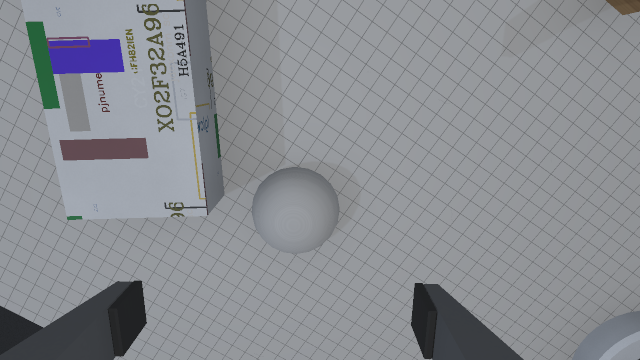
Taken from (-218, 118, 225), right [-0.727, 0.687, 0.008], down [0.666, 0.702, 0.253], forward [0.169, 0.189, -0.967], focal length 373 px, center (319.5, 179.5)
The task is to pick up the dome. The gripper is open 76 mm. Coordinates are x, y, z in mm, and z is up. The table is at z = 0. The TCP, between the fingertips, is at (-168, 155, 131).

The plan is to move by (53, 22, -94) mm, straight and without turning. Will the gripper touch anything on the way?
No

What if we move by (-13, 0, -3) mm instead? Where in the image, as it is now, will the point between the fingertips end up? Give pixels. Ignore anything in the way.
(313, 267)

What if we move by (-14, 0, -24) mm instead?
(316, 236)

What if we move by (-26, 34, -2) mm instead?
(423, 317)
